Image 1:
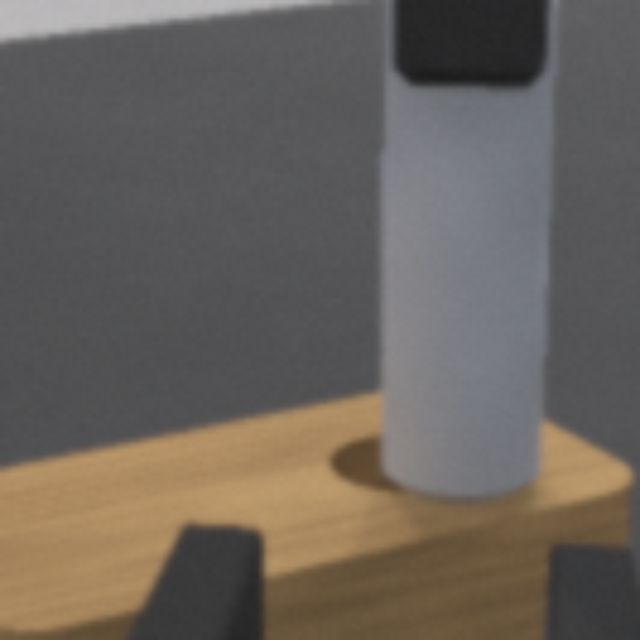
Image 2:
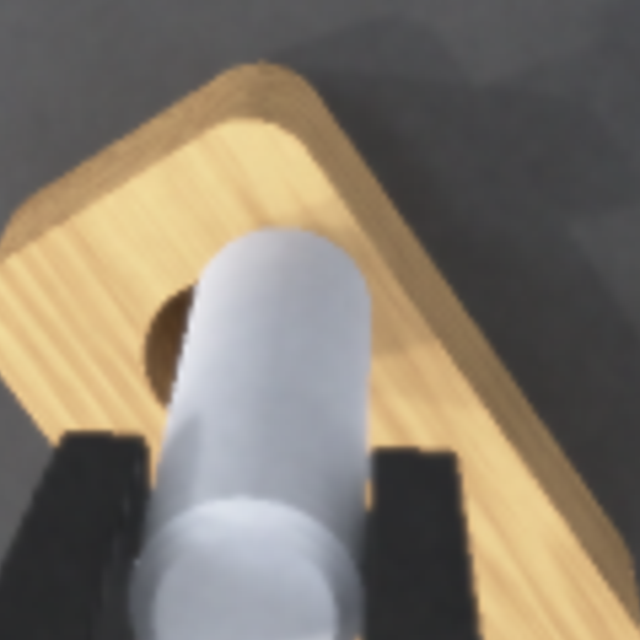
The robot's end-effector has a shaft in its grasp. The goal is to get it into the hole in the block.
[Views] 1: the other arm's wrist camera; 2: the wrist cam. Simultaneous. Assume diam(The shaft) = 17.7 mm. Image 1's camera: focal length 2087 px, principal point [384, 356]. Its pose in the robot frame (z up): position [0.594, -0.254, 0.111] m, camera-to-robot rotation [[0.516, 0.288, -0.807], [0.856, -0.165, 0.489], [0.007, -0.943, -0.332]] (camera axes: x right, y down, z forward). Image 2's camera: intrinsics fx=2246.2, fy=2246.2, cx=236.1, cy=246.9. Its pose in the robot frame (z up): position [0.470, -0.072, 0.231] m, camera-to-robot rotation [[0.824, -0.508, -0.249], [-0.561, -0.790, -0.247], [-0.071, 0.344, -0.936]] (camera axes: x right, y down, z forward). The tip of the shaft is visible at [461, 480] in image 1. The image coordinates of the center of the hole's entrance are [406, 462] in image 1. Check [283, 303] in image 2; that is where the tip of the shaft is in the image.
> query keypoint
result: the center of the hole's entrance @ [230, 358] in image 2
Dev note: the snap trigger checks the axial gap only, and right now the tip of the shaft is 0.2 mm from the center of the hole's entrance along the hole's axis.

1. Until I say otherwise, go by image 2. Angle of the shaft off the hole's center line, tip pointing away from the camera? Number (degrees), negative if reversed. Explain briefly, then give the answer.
If it were straight, the shaft would be seen about 22° from end-on
It's seen about 22° from end-on
Its rear end leans 22 - 22 = 0°
Answer: 0

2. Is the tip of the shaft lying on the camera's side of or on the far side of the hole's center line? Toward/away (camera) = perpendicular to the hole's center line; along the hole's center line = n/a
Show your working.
Image 2: tip at [283, 303], hole at [230, 358]
Image 1: tip at [461, 480], hole at [406, 462]
Let g be the gap along the axis, d the offset away from image 2's camera, and s the offset to the right in image 2
s ≈ 4.4 mm
In image 2 it looks -6.4 mm out along the axis: 0.4 g + 0.92 d - 0.02 s = -6.4
In image 1 it looks -2.0 mm out along the axis: 0.93 g + 0.07 d - 0.37 s = -2.0
Solving: g = 0.1 mm, d = -6.9 mm
Answer: Camera's side

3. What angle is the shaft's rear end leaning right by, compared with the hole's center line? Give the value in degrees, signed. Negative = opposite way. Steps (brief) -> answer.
Tip at [283, 303]
50 mm back along its center line: [254, 534]
If it were straight, that would be at [251, 533]
The difference has a component of 3.5 px right
At about 12.54 px/mm, that's 3.5 / 12.54 = 0.3 mm
Its rear end leans asin(0.3 / 50) = 0° that way
Answer: 0

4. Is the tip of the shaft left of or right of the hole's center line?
Right
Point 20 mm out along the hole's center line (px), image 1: [408, 294]
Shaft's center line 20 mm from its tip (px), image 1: [464, 309]
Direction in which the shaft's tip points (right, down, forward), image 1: [-0.01, 0.94, 0.34]
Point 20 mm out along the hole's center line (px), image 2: [214, 442]
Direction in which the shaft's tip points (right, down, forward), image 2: [0.07, -0.34, 0.94]
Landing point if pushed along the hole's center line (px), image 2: [283, 302]
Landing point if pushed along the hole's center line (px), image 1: [461, 481]
